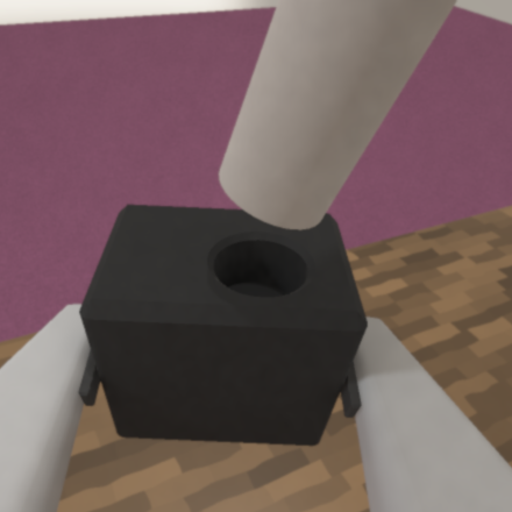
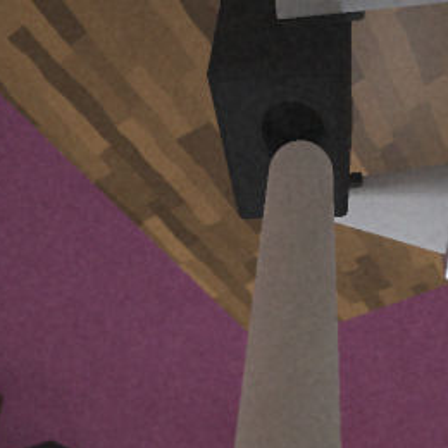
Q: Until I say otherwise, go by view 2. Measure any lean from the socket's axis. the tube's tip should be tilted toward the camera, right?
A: yes

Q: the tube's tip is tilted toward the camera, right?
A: no

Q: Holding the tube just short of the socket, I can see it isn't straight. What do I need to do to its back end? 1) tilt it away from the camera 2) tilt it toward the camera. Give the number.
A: 1

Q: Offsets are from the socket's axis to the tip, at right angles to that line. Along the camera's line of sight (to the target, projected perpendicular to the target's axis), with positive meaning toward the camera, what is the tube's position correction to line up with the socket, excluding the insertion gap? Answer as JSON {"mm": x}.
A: {"mm": -1}

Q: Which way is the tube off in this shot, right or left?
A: It's off to the right.

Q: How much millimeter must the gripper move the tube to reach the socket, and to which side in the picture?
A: 3 mm to the left

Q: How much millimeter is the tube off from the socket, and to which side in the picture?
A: 3 mm to the right
